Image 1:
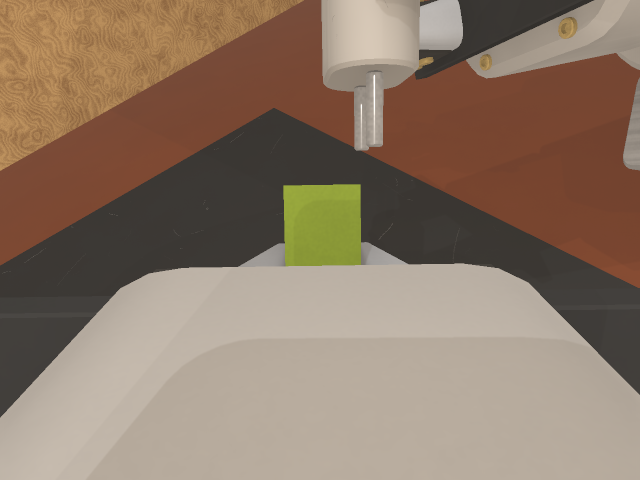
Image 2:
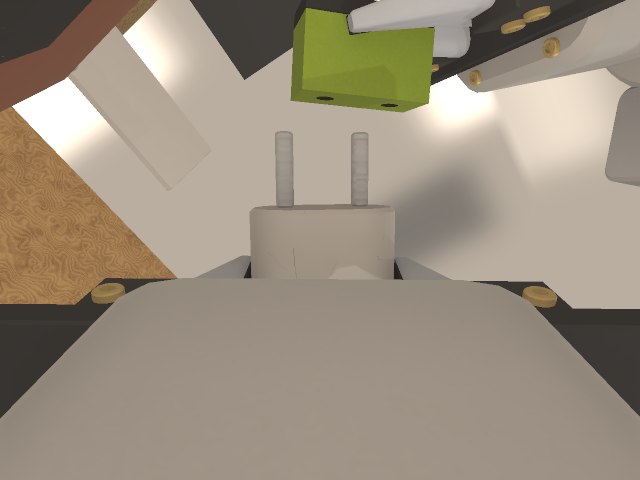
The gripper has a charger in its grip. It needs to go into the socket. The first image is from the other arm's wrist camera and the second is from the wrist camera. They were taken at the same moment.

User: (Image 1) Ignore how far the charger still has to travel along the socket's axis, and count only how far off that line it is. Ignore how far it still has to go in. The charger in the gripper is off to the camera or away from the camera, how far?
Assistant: Away from the camera, 13.6 mm.
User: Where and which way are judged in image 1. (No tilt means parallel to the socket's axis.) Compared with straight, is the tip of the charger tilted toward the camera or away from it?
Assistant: The tip is tilted 4° away from the camera.
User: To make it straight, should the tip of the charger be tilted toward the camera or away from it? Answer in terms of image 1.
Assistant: The tip should be tilted 4° toward the camera.
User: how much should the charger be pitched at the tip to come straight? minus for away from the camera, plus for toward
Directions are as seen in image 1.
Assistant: +4°
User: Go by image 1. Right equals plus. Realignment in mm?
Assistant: -12.1 mm
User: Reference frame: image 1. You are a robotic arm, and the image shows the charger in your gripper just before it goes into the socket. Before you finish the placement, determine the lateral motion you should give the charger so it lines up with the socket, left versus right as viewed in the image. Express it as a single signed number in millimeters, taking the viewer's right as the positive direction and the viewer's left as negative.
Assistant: -12.1 mm
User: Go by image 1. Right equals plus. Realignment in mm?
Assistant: -12.1 mm
